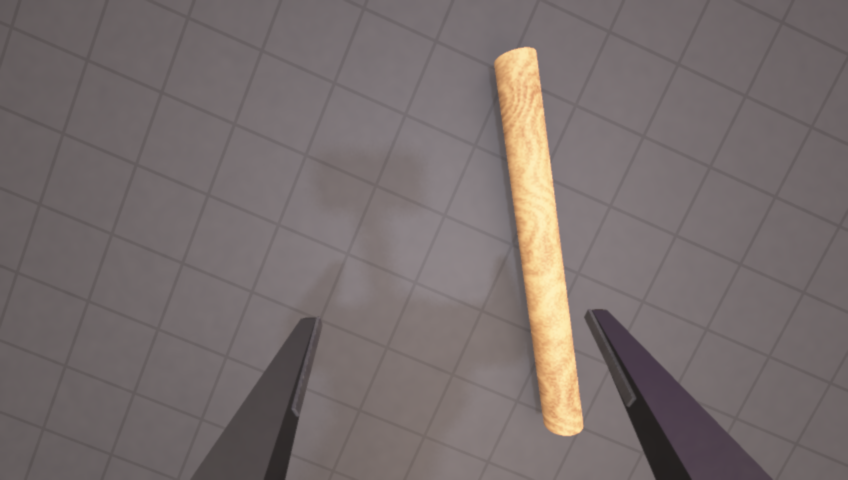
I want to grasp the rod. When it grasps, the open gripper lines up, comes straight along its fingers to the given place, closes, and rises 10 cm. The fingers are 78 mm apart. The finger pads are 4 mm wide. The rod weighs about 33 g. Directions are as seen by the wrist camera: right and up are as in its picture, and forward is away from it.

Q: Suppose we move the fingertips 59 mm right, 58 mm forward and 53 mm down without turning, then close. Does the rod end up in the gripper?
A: No.
